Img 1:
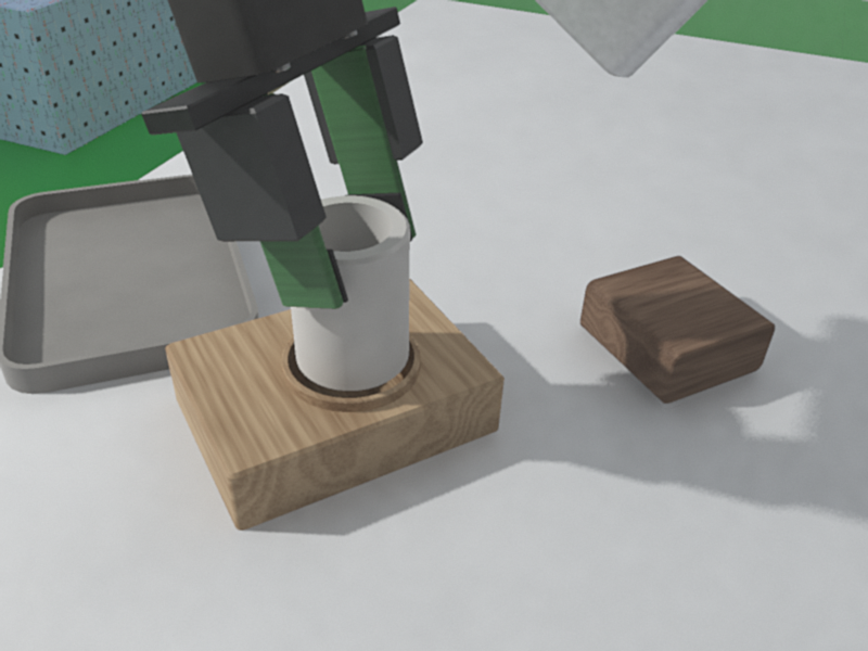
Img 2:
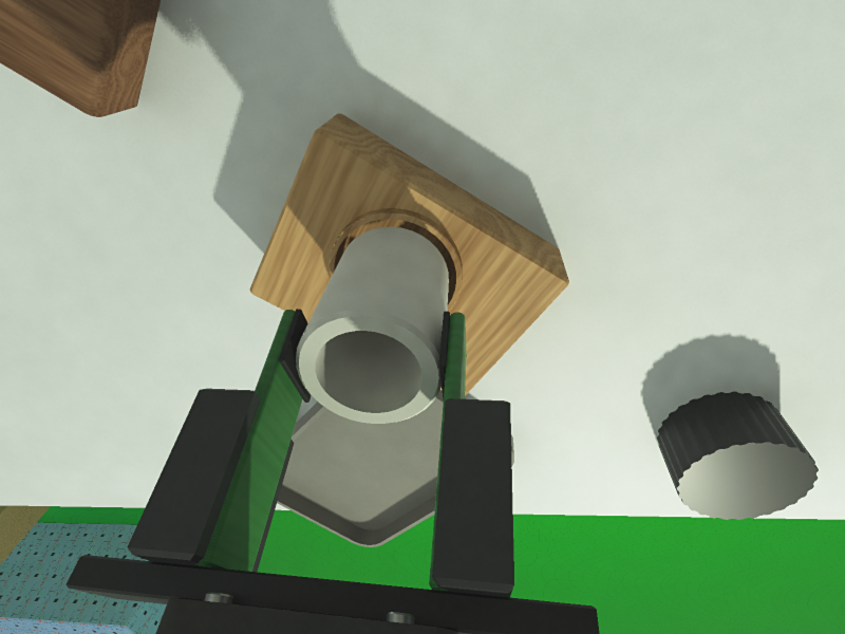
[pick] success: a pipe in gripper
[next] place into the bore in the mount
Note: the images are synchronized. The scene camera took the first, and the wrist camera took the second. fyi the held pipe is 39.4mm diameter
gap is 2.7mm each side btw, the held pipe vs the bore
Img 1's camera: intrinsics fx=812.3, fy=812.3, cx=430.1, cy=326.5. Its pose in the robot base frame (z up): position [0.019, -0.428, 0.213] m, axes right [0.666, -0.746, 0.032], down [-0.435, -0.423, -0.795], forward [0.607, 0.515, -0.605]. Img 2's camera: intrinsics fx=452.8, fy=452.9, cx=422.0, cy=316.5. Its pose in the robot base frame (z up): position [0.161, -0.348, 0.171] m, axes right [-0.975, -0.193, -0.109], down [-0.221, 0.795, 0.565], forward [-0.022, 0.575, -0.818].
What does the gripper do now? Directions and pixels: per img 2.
It's lined up and straight, so guide it straight in.

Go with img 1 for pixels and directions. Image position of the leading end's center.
[352, 351]

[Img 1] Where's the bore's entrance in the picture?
[351, 355]

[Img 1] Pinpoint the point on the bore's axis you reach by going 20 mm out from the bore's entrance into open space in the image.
[349, 309]

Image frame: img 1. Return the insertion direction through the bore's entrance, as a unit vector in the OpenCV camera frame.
[-0.03, 0.80, 0.61]

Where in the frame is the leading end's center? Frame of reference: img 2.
[393, 278]

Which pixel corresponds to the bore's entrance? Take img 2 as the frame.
[394, 277]

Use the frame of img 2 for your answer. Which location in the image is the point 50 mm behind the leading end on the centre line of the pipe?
[369, 369]

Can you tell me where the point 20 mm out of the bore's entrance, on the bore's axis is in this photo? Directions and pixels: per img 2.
[384, 307]

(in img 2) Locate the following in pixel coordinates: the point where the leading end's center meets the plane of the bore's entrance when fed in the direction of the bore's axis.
[394, 275]

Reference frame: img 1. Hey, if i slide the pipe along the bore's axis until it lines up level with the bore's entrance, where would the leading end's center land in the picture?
[352, 356]

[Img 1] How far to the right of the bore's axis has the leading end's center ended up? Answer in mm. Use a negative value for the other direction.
0.5
